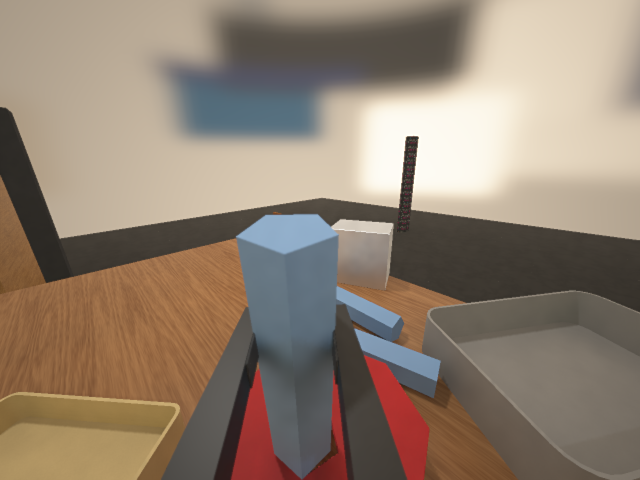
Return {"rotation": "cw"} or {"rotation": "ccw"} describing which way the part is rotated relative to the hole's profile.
{"rotation": "ccw"}
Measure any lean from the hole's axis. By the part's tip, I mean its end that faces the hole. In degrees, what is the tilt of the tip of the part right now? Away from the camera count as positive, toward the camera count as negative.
+8°
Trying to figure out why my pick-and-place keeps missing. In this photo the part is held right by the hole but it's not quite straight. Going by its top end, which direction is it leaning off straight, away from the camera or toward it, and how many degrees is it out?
Toward the camera, 8°
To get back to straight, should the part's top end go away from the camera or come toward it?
Away
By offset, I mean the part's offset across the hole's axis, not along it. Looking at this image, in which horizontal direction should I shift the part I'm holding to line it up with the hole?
To the right.
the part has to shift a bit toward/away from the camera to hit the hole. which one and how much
away, 2.6 mm
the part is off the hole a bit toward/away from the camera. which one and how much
toward, 2.6 mm
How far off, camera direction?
2.6 mm too close to the camera.
